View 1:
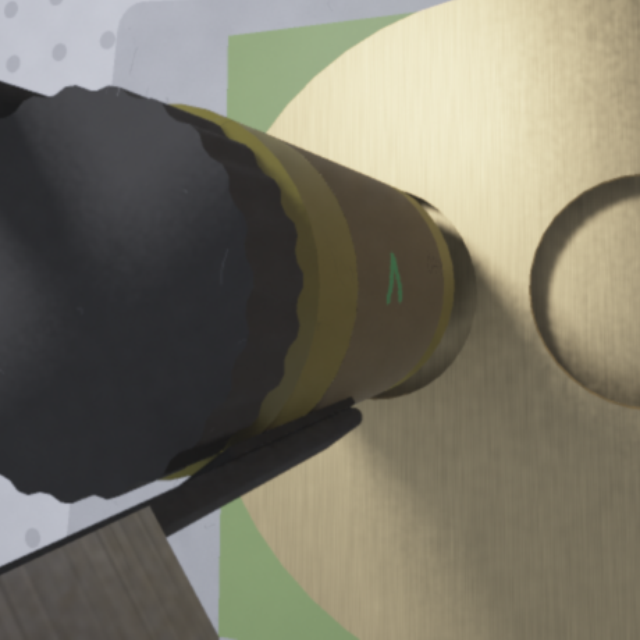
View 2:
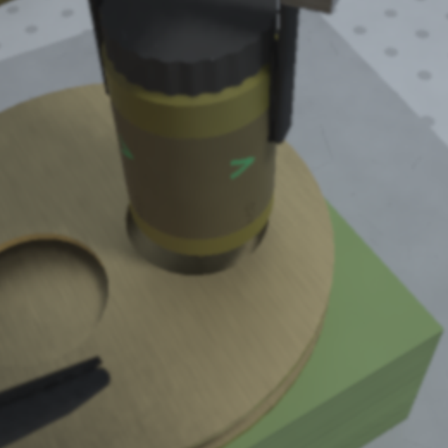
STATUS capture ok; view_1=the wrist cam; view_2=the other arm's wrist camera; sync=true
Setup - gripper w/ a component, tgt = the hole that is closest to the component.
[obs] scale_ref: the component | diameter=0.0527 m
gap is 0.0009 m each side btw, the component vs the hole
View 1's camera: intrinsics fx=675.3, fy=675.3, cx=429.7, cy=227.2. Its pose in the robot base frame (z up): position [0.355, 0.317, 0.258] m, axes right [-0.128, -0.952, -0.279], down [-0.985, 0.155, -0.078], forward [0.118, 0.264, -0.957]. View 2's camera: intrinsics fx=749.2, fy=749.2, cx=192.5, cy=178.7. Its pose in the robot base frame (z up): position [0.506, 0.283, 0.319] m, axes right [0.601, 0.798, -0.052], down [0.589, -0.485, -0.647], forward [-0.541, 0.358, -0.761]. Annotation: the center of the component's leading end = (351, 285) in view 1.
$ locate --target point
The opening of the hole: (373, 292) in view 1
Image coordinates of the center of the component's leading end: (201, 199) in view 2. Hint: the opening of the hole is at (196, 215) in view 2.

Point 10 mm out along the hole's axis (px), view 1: (358, 292)
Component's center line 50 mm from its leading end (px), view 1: (238, 286)
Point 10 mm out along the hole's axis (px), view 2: (195, 198)
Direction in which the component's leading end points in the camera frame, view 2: [0.05, 0.65, 0.76]
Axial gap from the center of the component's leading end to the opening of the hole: 10.1 mm
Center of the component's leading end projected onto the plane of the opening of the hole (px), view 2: (203, 216)
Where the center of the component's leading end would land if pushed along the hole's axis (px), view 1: (366, 285)
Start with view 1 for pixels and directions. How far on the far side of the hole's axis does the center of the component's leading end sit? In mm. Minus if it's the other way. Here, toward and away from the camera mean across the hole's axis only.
1.8
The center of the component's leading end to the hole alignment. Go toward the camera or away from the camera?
Toward
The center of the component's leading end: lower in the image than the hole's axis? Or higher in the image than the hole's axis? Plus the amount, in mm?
Higher, 1.7 mm
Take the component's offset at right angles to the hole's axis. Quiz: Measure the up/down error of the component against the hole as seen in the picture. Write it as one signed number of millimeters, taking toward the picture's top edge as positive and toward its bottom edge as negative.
+1.7 mm
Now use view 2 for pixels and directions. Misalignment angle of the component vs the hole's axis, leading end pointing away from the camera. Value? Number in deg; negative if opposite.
0
